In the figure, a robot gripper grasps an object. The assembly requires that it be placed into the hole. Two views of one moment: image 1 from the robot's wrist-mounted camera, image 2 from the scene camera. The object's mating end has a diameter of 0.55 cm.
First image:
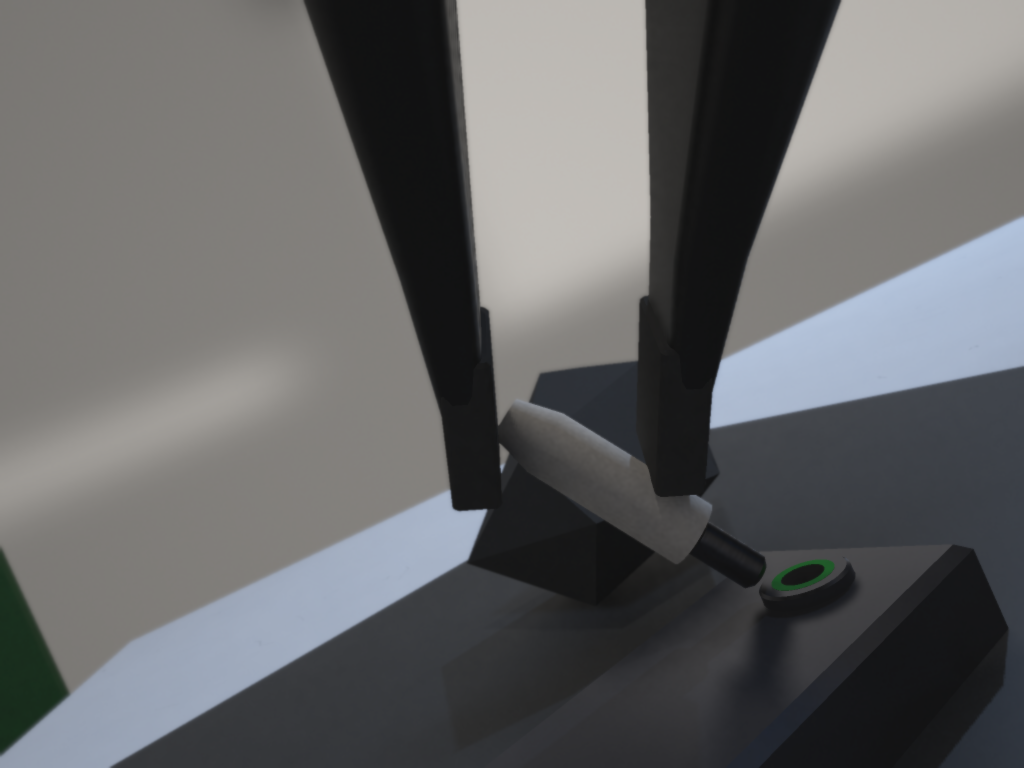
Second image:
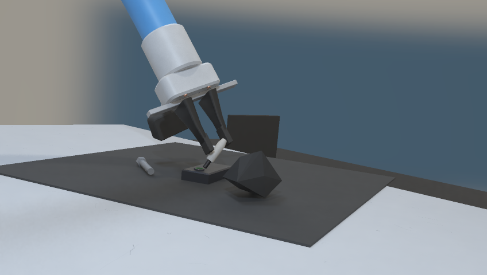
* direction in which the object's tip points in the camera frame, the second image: [-0.58, 0.80, -0.16]
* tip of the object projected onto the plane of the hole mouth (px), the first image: (762, 582)
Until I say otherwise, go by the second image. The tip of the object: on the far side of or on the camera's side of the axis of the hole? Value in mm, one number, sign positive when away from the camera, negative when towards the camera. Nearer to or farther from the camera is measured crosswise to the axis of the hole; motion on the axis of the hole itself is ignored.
-0.6
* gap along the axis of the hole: 1.2 mm
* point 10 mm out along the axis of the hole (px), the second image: (199, 160)
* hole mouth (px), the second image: (199, 168)
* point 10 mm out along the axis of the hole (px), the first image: (773, 510)
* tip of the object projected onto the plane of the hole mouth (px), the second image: (204, 168)
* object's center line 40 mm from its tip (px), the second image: (223, 141)
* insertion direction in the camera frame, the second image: [-0.09, 0.99, 0.12]
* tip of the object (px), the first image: (758, 574)
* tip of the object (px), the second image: (204, 167)
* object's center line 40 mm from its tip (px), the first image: (523, 428)
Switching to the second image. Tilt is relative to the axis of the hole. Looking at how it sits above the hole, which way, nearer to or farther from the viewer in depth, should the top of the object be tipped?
Toward the viewer
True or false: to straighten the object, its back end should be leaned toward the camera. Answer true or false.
true
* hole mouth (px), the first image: (802, 574)
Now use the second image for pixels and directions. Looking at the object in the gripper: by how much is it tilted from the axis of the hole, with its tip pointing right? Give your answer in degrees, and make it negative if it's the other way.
-31
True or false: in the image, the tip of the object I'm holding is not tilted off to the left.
False
